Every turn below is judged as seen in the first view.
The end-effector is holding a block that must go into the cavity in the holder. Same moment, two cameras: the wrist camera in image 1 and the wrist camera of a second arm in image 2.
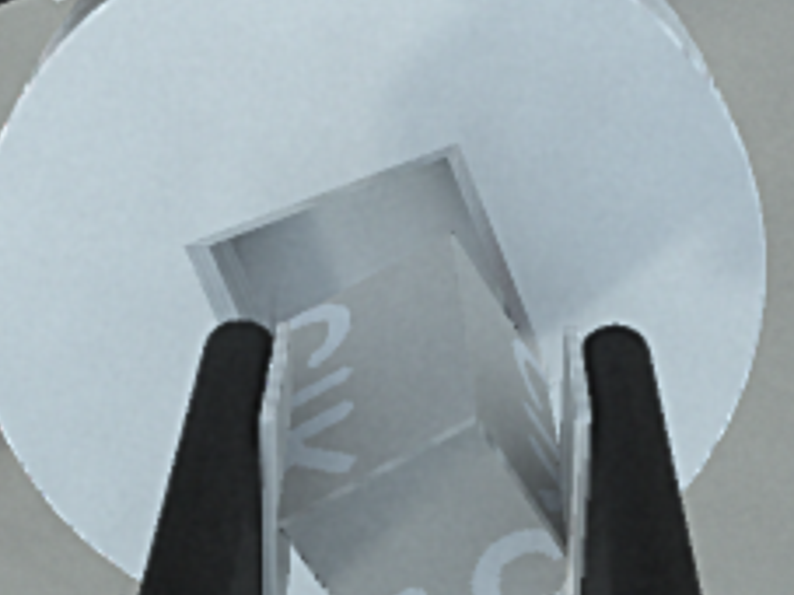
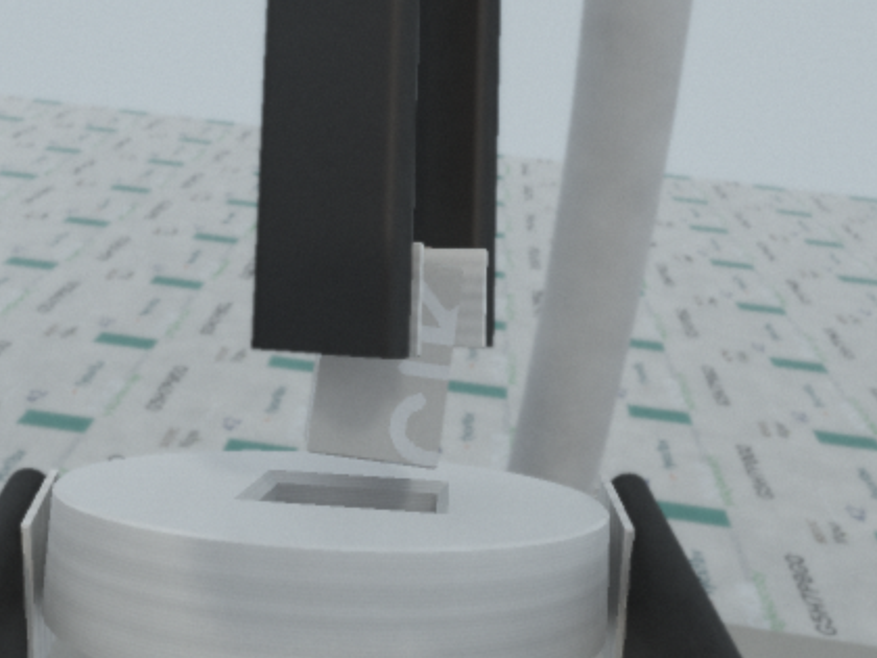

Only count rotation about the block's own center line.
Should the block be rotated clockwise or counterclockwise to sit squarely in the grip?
clockwise
